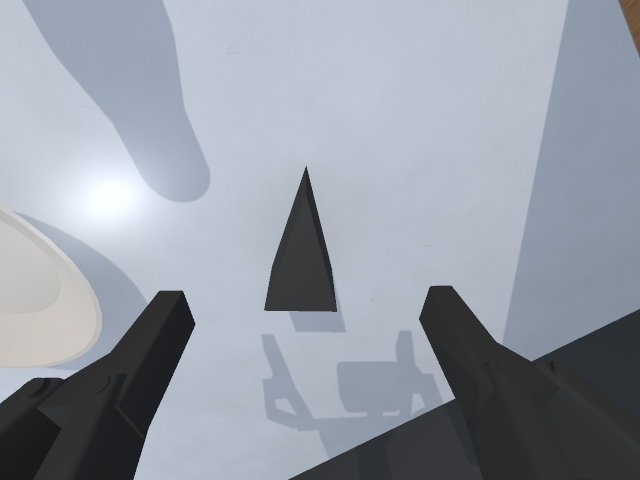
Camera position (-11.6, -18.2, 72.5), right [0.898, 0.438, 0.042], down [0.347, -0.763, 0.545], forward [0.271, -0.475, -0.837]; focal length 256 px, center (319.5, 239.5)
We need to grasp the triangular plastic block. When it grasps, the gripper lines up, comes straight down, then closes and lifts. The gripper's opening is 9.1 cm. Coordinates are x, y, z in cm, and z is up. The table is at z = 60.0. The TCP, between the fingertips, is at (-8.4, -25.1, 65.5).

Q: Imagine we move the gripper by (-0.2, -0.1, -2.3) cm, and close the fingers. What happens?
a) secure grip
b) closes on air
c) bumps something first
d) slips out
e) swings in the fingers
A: a

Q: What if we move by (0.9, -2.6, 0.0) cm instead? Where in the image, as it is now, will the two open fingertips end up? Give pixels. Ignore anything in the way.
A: (200, 351) and (404, 345)

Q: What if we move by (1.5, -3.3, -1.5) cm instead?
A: (218, 335) and (394, 330)
